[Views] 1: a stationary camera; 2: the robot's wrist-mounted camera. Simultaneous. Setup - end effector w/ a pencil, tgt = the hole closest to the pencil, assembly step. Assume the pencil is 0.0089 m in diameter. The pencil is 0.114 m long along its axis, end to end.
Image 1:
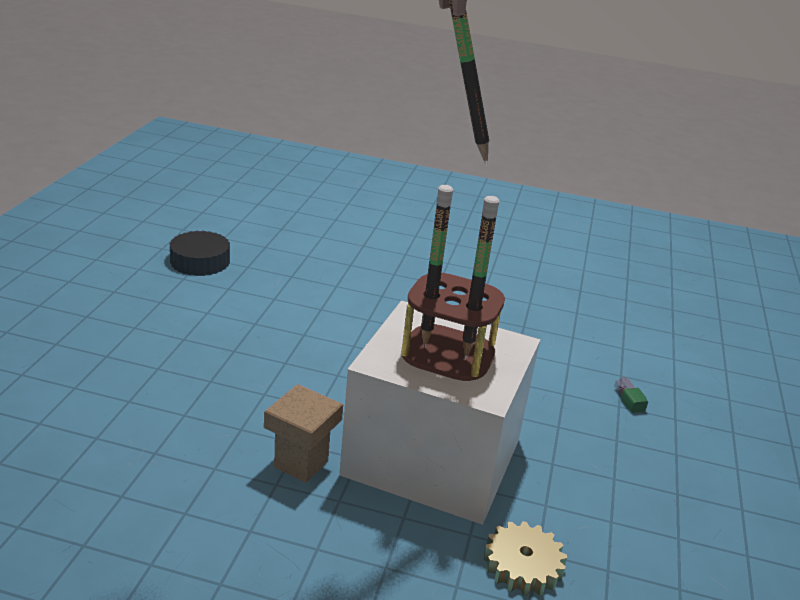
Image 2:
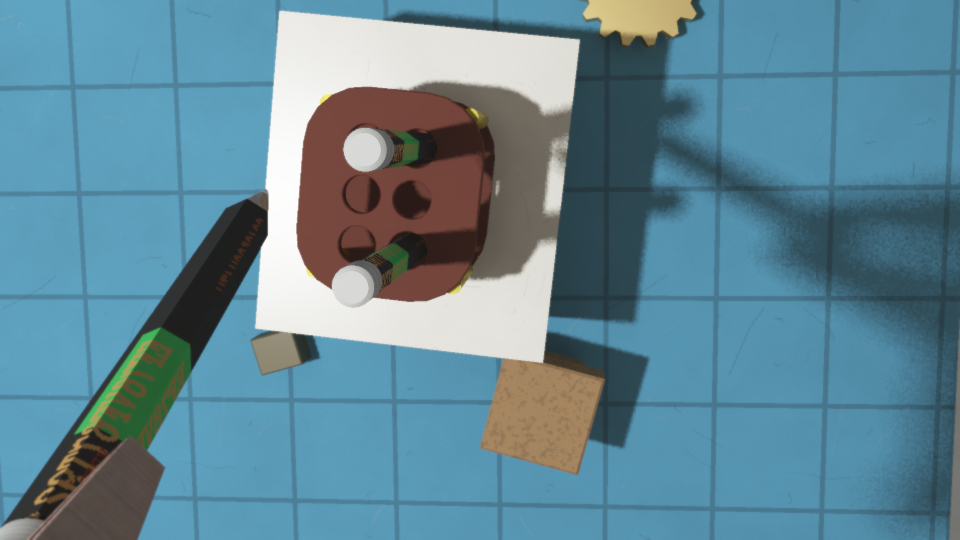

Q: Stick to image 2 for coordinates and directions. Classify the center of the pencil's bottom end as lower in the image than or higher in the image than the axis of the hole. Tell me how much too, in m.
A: Higher, 0.0047 m

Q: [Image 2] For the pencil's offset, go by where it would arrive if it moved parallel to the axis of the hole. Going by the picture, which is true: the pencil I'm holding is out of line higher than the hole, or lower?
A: higher

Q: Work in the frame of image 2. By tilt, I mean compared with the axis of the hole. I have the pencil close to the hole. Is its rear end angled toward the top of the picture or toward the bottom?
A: Bottom

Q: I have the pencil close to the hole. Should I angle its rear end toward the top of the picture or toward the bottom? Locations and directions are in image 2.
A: Top

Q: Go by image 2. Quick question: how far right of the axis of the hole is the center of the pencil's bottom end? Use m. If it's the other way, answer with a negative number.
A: -0.0013

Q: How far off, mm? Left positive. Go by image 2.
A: 1.3 mm

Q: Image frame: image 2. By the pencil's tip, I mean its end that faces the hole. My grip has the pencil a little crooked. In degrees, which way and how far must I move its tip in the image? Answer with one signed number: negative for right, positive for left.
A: -3°

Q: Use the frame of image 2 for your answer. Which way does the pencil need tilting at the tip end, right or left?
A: Right
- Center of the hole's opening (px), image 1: (459, 290)
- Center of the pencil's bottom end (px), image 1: (486, 166)
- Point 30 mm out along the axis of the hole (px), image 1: (466, 248)
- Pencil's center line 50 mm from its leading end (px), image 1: (471, 84)
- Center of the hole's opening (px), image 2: (361, 194)
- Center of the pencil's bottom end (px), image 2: (266, 191)
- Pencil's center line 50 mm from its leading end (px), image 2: (191, 309)
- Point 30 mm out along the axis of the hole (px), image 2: (337, 200)
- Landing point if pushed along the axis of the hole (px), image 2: (356, 177)
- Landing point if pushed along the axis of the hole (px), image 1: (467, 290)
